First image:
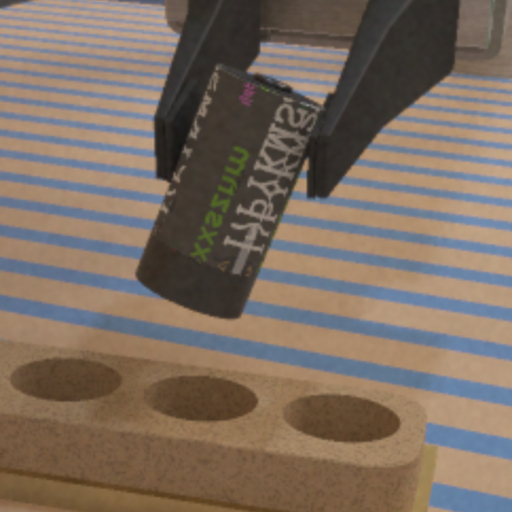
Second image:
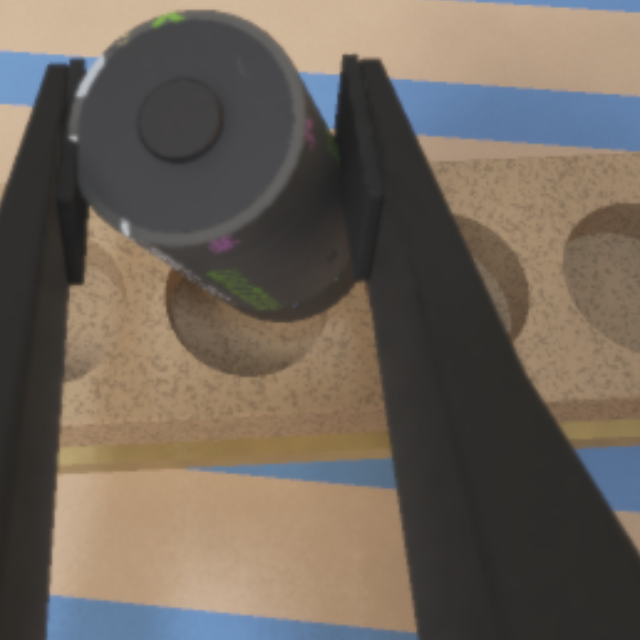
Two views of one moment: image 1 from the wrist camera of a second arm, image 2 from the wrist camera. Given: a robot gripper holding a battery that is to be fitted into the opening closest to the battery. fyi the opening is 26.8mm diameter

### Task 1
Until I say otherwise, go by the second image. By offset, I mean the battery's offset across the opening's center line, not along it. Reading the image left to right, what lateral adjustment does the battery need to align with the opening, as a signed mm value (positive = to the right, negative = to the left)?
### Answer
-4.2 mm

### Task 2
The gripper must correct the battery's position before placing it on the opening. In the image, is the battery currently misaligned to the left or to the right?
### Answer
To the right

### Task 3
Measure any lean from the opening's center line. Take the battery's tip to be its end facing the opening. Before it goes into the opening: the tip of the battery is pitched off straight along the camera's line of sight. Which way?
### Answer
Away from the lens

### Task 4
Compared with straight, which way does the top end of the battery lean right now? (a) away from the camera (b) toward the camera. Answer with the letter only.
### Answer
b

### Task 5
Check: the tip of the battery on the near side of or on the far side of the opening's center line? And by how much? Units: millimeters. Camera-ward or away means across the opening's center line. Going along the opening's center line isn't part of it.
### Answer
far side, 1.0 mm

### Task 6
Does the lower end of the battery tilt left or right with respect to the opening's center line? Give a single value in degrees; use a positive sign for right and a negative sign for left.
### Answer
14

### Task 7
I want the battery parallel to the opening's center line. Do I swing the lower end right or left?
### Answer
left
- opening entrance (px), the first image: (200, 397)
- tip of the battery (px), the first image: (187, 295)
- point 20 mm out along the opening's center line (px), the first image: (205, 316)
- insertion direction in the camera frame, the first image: [-0.04, 0.92, 0.38]
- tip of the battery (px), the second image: (282, 232)
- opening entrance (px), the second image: (246, 295)
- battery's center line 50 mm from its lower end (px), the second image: (182, 122)
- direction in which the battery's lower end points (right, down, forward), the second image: [0.30, 0.35, 0.89]
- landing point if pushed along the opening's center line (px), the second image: (272, 294)
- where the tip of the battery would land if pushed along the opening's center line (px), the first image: (182, 395)

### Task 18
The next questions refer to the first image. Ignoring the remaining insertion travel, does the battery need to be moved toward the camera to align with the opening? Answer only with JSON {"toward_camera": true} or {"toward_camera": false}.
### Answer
{"toward_camera": true}

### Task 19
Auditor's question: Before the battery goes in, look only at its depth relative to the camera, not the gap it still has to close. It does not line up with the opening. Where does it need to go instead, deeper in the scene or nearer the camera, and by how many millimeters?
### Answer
Nearer the camera, 0.8 mm

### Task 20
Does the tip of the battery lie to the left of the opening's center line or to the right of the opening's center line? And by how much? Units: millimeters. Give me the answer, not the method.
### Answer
left, 4.2 mm

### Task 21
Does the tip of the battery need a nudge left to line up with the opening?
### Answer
no
